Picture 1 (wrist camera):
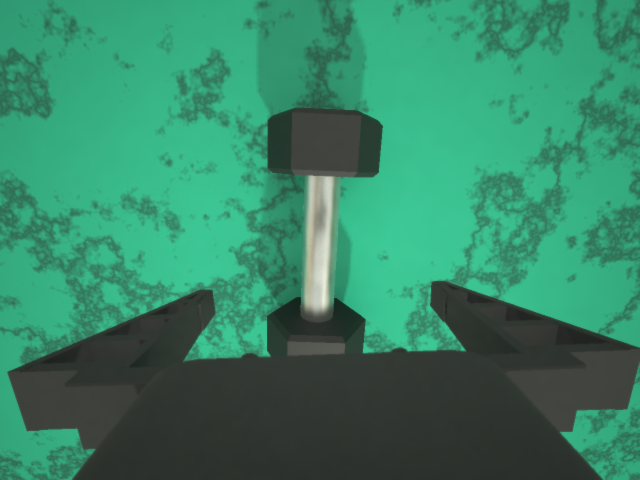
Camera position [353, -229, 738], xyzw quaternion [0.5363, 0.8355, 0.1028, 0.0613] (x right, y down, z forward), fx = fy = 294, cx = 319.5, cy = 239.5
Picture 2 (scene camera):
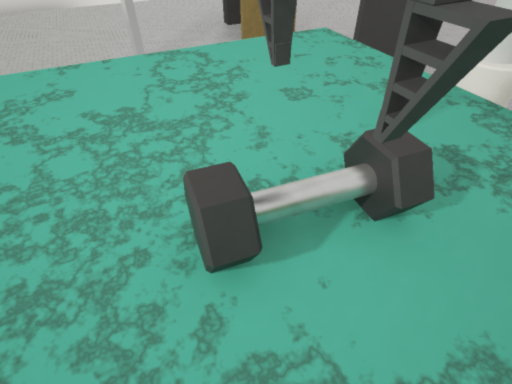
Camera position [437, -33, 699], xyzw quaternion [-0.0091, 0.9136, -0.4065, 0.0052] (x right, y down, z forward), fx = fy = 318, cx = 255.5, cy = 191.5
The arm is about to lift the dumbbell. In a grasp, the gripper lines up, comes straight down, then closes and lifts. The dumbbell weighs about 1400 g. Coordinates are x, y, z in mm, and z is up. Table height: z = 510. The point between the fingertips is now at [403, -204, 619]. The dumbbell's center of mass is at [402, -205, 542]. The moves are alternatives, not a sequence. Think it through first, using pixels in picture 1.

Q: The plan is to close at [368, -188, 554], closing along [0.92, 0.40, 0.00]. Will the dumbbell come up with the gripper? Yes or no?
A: Open fingertips: [361, 287] and [370, 139]
Their height above the table: 44 mm
Way in: a finger hits the dumbbell at [365, 128].
Answer: No

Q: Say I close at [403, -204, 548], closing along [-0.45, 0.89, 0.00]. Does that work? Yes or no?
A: Open fingertips: [250, 255] and [391, 249]
Their height above the table: 38 mm
Way in: clear.
The fingers overlap it by 5 mm from their tips.
They meet a corner or a slope.
That's too steep for friction to hold.
Answer: No
